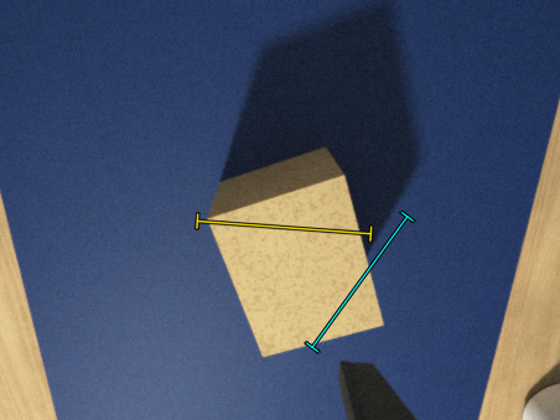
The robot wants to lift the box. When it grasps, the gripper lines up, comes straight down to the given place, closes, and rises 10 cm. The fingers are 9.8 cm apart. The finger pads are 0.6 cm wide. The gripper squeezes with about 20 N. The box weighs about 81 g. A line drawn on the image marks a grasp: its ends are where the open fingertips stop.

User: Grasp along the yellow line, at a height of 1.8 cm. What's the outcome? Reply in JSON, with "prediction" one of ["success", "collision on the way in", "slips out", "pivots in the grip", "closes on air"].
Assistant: {"prediction": "success"}
